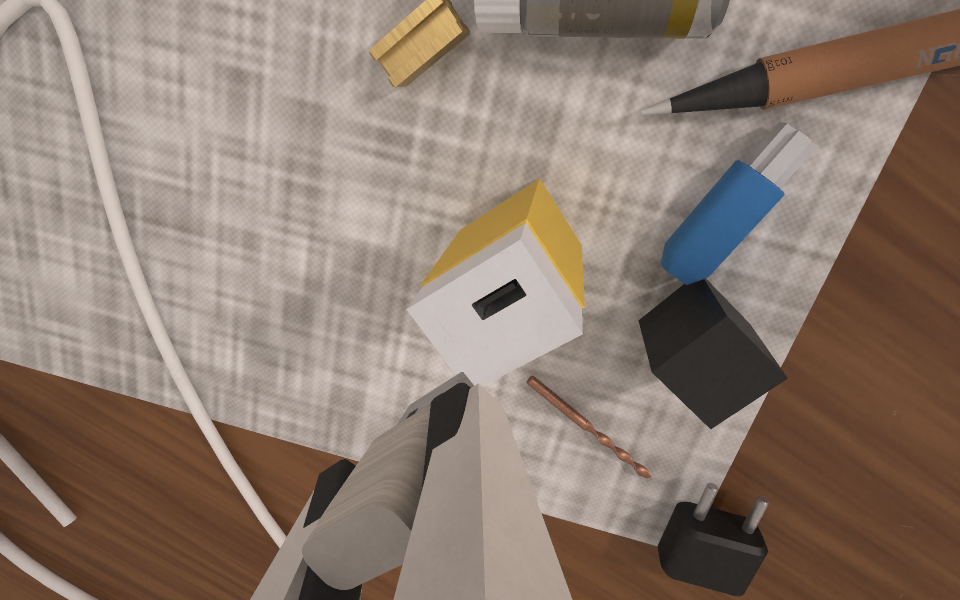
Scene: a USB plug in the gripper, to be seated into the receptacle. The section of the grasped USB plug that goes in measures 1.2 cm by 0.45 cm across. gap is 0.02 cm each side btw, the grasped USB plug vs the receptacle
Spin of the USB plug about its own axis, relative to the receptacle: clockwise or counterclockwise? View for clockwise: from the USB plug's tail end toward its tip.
counterclockwise
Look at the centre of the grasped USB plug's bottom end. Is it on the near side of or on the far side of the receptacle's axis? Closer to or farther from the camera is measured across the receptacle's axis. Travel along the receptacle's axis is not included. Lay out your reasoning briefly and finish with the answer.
Tip at [444, 398], receptacle at [498, 299]
Gap along the axis ≈ 40.5 mm
Pushed straight in, it lands at [481, 303]
Its miss has a component of 9.7 px to the far side
Scale that way ≈ 4.01 px/mm
Offset = 9.7 / 4.01 = 2.4 mm
Answer: far side
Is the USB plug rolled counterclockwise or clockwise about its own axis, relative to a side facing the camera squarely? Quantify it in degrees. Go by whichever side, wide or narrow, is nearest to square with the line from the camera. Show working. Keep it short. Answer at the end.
Across its tip, its midline runs from [435, 387] to [452, 408]
Square to the camera, that would run from [432, 391] to [456, 405]
So it's rolled about 24° clockwise
Answer: clockwise, 24°
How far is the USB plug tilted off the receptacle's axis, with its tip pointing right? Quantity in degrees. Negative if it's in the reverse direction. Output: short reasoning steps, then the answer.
Tip at [444, 398]
30 mm back along its center line: [368, 531]
If it were straight, that would be at [388, 538]
The difference has a component of 20.7 px left
At about 8.73 px/mm, that's 20.7 / 8.73 = 2.4 mm
Its tail end leans asin(2.4 / 30) = 5° that way, so its tip points right
Answer: 5
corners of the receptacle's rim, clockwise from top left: [470, 304], [515, 278], [527, 295], [482, 320]
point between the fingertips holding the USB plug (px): [404, 443]
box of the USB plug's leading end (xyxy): [409, 370, 480, 424]
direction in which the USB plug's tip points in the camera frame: [0.23, -0.36, 0.91]
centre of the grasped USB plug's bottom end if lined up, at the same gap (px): [467, 393]
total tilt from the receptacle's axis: 5°
